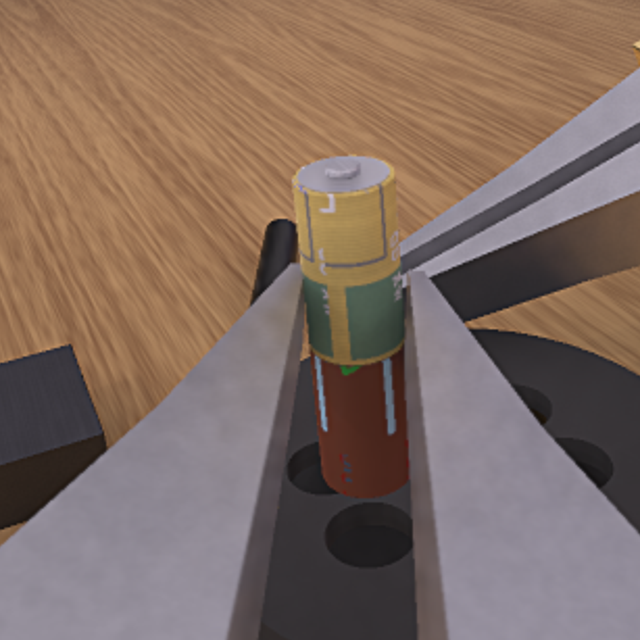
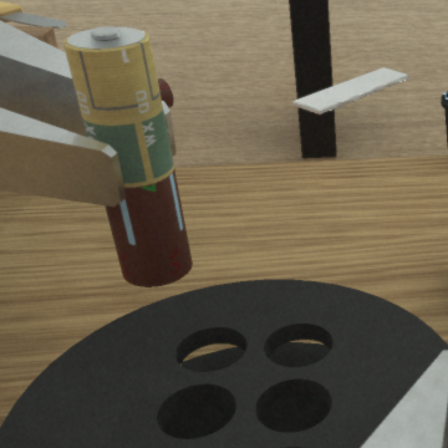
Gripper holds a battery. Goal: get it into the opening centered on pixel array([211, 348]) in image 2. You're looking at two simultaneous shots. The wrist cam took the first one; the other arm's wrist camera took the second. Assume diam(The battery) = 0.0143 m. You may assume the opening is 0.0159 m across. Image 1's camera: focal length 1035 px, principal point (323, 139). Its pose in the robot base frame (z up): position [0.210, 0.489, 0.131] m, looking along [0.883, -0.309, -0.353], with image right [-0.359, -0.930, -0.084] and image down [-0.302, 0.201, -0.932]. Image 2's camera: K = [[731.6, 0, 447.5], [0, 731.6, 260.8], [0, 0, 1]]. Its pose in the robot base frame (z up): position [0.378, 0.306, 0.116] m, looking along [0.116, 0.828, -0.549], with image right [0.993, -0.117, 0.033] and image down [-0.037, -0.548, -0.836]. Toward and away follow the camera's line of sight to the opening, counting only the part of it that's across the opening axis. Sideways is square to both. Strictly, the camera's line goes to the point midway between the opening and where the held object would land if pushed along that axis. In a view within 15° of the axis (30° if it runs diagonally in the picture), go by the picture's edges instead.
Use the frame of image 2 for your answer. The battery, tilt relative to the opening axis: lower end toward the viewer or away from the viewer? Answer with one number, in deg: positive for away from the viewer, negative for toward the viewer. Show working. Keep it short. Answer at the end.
Lower end at (158, 269)
50 mm back along its center line: (106, 37)
If it were straight, that would be at (106, 37)
The difference has a component of 0.0 px toward the viewer
At about 1.59 px/mm, that's 0.0 / 1.59 = 0.0 mm
Its back end leans asin(0.0 / 50) = 0° that way
Answer: 0

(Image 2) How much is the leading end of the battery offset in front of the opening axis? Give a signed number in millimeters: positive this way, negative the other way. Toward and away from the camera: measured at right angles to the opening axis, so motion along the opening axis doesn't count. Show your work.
Image 2: lower end at (158, 269), opening at (211, 348)
Image 1: lower end at (368, 469), opening at (370, 533)
Let g be the gap along the axis, d the offset away from image 2's camera, and s the offset to the right in image 2
s ≈ -7.6 mm
In image 2 it looks 19.1 mm out along the axis: 0.78 g + 0.62 d + 0.02 s = 19.1
In image 1 it looks 9.4 mm out along the axis: 0.75 g - 0.39 d + 0.54 s = 9.4
Solving: g = 20.6 mm, d = 5.1 mm
Answer: -5.1
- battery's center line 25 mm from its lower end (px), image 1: (356, 329)
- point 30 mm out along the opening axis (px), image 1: (357, 384)
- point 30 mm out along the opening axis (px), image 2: (190, 237)
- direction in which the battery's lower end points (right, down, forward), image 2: [-0.03, 0.84, 0.55]
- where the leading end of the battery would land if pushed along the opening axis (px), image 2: (174, 343)
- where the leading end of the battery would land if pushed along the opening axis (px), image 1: (376, 573)
